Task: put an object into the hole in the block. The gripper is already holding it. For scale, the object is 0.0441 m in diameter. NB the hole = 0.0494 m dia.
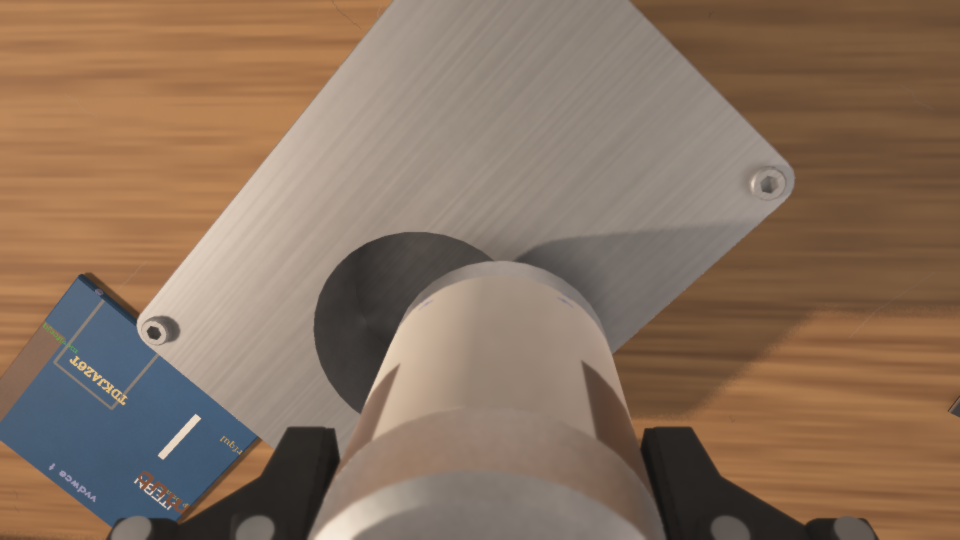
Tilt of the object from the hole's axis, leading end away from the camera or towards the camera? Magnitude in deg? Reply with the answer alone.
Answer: Away, 1 degree

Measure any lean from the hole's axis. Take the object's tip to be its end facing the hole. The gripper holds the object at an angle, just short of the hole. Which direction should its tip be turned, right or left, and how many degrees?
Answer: Right, 3 degrees

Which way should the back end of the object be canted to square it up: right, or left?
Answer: It should be canted left.

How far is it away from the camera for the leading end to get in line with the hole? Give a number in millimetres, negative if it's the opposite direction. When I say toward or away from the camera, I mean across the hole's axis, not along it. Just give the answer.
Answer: 5.4

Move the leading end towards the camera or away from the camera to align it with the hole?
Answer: Away
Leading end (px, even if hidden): (500, 360)
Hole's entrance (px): (421, 339)
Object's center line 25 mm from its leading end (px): (496, 421)
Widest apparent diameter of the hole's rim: 222 px
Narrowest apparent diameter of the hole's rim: 201 px
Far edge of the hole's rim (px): (395, 431)
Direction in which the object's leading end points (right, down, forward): [0.06, -0.30, 0.95]
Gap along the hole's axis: 9.8 mm
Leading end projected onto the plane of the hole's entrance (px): (503, 341)
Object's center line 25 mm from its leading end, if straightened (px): (490, 421)
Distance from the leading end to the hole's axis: 18.2 mm
